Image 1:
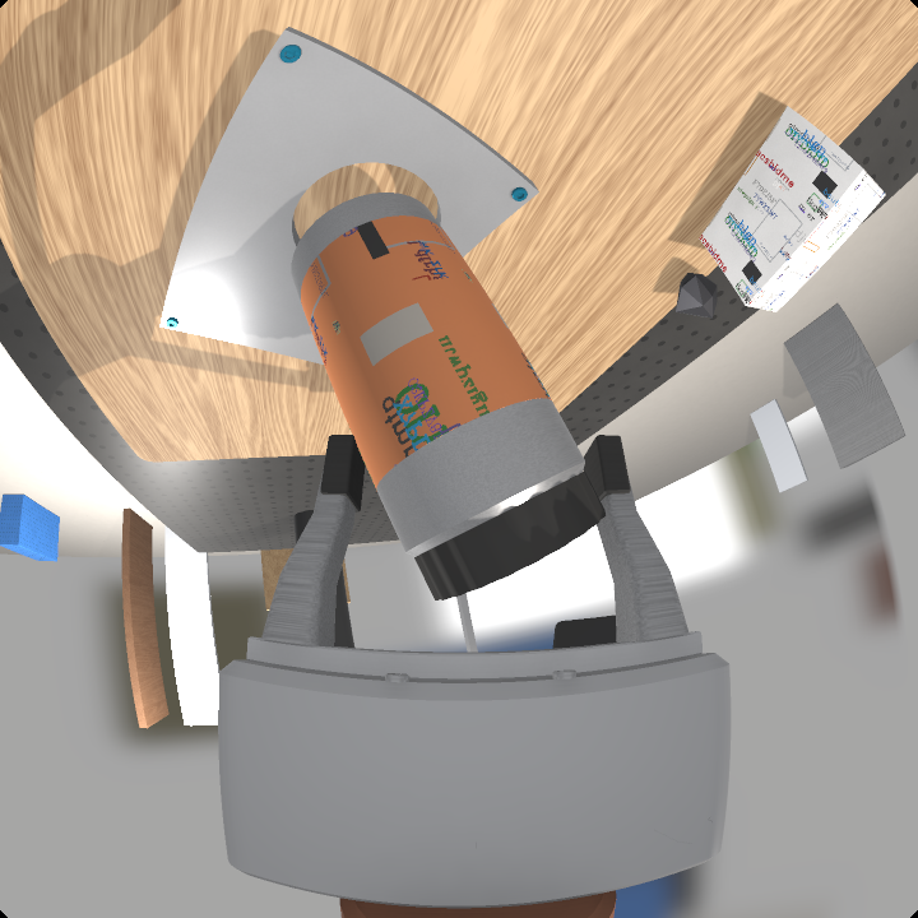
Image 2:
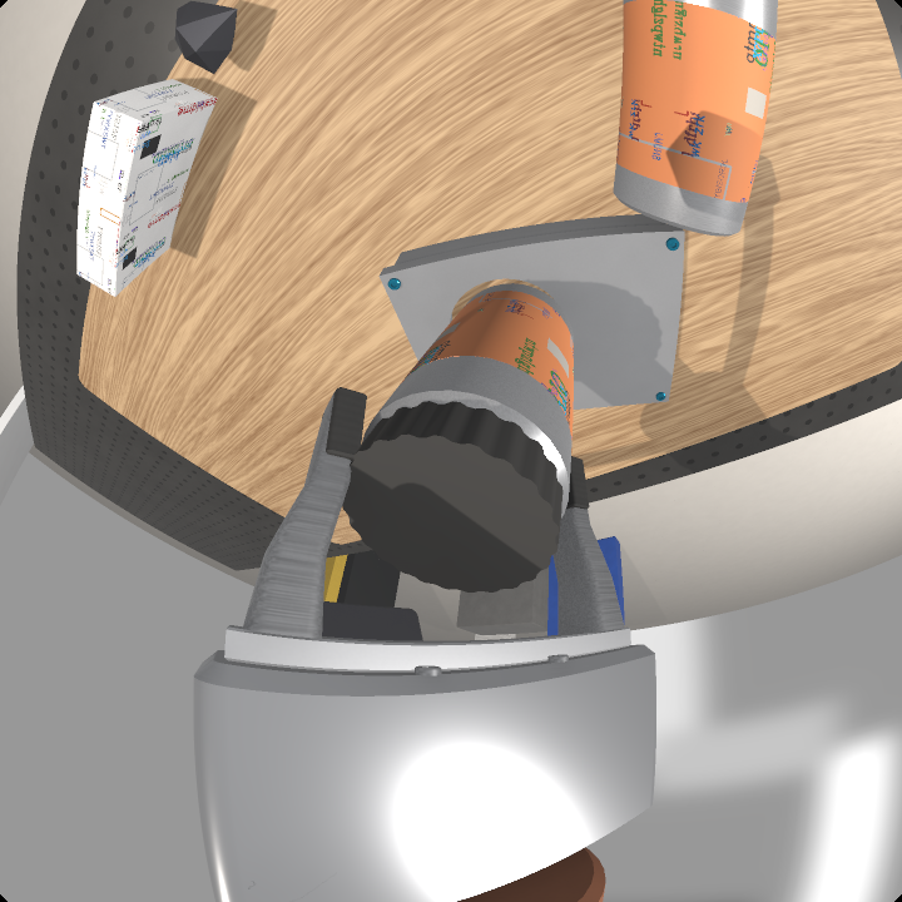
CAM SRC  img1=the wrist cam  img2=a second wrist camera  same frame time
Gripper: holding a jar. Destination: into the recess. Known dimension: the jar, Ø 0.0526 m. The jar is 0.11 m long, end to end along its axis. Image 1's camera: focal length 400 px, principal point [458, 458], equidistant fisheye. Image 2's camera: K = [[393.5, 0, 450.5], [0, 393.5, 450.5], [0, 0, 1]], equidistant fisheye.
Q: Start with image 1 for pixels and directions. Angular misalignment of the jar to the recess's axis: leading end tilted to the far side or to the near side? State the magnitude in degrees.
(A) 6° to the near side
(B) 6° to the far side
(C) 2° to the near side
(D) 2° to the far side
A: A
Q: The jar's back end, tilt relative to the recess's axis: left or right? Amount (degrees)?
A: 16° right
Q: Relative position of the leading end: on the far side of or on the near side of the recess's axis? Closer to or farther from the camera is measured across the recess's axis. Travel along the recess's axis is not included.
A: far side
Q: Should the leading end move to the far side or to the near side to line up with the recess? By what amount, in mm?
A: 3.3 mm to the near side
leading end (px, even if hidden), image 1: [364, 250]
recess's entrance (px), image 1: [366, 227]
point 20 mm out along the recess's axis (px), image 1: [369, 261]
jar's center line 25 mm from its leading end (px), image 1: [390, 301]
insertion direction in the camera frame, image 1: [-0.19, -0.92, 0.35]
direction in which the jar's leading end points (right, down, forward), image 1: [-0.44, -0.88, 0.18]
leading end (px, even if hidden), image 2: [514, 339]
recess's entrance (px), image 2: [507, 329]
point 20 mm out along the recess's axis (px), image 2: [506, 356]
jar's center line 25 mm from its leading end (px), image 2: [506, 362]
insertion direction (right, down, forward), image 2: [0.11, -0.80, 0.59]
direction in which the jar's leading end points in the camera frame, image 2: [0.27, -0.60, 0.75]
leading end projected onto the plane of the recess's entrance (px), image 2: [514, 326]
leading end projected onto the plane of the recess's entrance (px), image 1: [363, 234]
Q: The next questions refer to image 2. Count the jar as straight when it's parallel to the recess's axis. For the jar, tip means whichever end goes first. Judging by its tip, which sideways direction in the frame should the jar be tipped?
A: Left
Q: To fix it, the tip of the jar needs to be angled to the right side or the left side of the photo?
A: It needs to be angled to the left side.
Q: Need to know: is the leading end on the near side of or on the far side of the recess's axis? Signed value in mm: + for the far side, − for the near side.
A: -1.4
